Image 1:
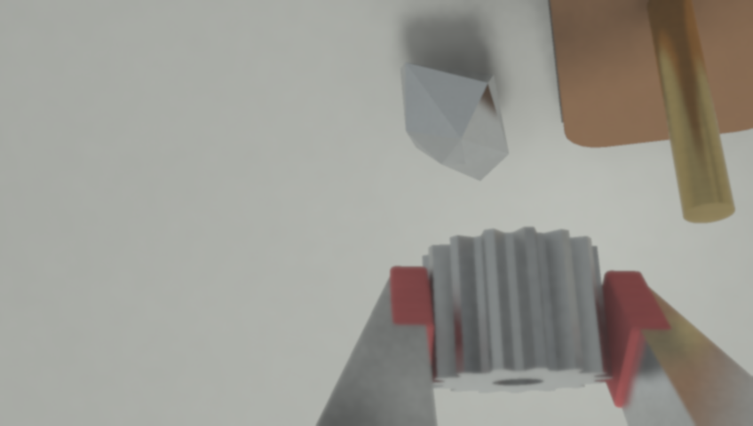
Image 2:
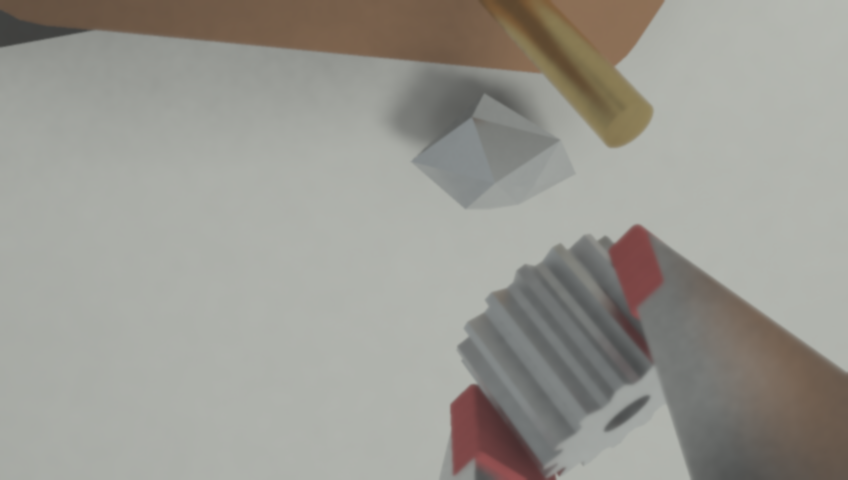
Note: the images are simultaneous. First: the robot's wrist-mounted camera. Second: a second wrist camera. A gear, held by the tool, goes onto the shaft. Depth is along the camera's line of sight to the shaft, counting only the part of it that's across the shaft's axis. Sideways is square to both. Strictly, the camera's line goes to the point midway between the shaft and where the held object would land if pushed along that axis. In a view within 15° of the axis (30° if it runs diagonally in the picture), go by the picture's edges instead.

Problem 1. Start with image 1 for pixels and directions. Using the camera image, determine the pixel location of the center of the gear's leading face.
(508, 254)

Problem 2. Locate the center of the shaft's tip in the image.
(708, 213)

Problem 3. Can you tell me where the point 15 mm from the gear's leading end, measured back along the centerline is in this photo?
(514, 339)

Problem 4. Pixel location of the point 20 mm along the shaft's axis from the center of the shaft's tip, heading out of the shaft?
(731, 331)

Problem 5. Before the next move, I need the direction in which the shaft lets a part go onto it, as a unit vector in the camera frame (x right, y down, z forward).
[0.01, -0.90, 0.43]

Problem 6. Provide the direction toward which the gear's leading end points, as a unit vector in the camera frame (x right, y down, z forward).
[-0.01, -0.94, 0.35]

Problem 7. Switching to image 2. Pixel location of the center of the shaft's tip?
(628, 125)

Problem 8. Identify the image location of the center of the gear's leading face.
(536, 302)

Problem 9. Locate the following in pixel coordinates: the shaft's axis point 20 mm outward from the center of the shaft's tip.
(724, 228)

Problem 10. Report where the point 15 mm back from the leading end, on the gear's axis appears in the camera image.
(596, 375)

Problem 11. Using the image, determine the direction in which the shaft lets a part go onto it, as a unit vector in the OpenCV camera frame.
[-0.47, -0.70, 0.53]

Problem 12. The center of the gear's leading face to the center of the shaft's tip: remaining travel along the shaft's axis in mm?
3.0 mm

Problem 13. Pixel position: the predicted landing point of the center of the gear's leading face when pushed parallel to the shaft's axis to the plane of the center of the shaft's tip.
(526, 287)

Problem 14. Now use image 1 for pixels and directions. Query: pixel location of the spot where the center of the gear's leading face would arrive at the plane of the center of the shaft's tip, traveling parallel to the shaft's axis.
(507, 238)

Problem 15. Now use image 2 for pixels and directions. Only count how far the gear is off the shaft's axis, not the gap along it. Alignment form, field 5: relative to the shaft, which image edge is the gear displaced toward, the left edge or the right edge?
Left edge

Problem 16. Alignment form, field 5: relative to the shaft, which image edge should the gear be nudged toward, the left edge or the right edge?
Right edge

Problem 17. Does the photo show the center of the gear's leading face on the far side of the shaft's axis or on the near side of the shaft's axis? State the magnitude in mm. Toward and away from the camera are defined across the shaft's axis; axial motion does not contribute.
20.7 mm to the far side

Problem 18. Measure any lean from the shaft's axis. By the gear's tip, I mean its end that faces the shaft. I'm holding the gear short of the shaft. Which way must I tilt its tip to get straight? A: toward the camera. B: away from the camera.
B

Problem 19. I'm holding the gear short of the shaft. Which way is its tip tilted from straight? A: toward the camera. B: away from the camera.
A

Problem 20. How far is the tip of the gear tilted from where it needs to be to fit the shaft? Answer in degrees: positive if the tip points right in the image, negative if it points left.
-2.9°

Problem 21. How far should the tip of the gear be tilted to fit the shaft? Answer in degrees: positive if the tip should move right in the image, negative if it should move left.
+2.9°
